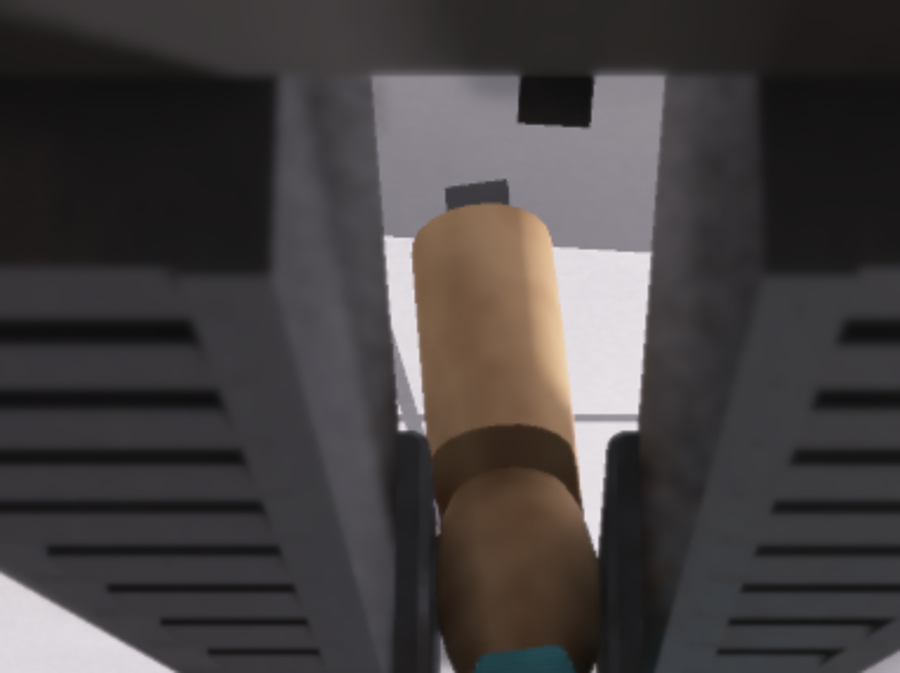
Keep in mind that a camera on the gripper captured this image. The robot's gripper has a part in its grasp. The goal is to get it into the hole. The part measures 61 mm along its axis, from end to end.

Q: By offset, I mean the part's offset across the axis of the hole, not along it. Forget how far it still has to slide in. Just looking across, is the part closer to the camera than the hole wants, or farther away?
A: farther away
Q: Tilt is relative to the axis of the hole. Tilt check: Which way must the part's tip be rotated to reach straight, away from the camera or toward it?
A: The tip must be rotated 7° toward the camera.
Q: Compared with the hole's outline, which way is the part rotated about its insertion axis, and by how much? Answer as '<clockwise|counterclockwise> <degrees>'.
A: counterclockwise 7
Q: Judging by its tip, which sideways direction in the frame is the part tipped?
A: Left
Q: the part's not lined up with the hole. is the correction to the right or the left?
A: to the right
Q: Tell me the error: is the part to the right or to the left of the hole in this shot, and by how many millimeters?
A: To the left, 3.8 millimeters
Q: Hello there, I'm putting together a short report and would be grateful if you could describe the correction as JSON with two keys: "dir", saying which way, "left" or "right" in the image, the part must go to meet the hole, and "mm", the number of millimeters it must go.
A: {"dir": "right", "mm": 3.8}
